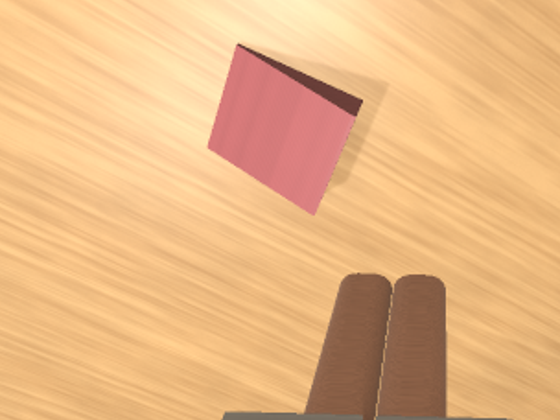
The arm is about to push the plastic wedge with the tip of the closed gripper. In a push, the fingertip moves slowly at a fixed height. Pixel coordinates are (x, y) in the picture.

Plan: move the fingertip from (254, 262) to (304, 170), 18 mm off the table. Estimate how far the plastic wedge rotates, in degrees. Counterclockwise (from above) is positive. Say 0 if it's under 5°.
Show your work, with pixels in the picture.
In the picture, it goes mostly up.
The center of mass is at (296, 136). Projected to the push's height, it's at (291, 143).
The push's line passes right of the center of mass.
Pushing up, right of the center of mass, turns it counterclockwise.
Answer: 24
